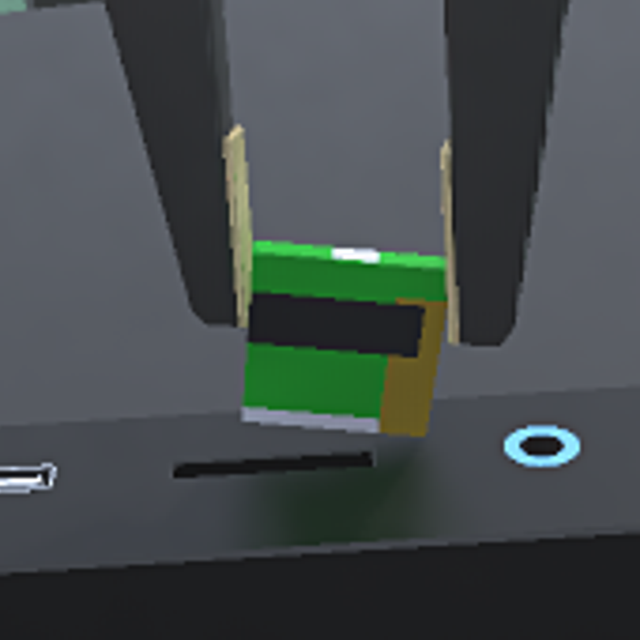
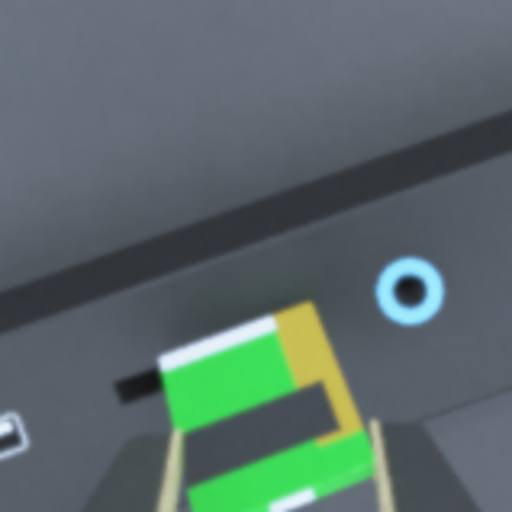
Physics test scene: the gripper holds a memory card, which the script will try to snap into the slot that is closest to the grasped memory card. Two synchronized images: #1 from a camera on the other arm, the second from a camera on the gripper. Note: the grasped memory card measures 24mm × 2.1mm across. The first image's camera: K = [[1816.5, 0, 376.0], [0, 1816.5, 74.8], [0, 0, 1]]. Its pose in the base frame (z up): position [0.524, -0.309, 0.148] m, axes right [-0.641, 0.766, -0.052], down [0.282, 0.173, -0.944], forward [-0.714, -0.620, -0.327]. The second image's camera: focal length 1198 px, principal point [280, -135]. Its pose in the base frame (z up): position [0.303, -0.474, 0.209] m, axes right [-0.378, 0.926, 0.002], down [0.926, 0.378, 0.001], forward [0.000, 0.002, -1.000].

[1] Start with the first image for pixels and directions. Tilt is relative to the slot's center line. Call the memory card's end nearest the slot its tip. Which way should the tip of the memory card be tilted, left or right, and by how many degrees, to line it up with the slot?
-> Right, 6 degrees
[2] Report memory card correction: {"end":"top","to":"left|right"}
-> {"end":"top","to":"left"}
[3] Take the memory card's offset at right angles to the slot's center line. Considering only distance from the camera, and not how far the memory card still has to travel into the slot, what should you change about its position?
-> Move it closer to the camera
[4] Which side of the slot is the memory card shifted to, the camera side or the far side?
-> The far side, 3.5 mm.
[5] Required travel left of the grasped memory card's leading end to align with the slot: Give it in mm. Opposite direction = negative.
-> 8.4
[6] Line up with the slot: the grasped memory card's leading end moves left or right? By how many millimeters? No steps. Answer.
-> Left, 8.4 mm
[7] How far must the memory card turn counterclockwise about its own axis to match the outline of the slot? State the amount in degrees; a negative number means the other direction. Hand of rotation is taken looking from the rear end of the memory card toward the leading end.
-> 4
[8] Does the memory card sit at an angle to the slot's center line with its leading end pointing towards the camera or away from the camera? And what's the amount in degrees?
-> Away, 22 deg
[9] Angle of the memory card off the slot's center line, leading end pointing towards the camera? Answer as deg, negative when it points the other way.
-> -22
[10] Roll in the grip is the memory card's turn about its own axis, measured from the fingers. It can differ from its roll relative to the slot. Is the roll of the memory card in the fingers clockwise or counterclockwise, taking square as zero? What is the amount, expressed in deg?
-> Counterclockwise, 11 deg
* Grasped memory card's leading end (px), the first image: [334, 423]
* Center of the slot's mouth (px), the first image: [272, 463]
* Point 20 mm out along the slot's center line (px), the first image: [261, 324]
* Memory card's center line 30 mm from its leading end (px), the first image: [352, 266]
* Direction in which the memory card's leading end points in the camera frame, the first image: [-0.09, 0.75, 0.65]
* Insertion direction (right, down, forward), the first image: [0.05, 0.94, 0.33]
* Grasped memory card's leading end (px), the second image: [237, 333]
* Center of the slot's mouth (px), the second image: [196, 367]
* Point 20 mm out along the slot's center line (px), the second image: [186, 429]
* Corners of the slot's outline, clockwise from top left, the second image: [113, 384], [270, 328], [278, 350], [121, 406]
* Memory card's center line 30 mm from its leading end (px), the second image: [286, 490]
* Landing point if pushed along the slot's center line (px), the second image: [238, 326]
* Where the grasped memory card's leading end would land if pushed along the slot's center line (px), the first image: [335, 443]
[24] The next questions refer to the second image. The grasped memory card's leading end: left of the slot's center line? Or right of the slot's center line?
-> Right
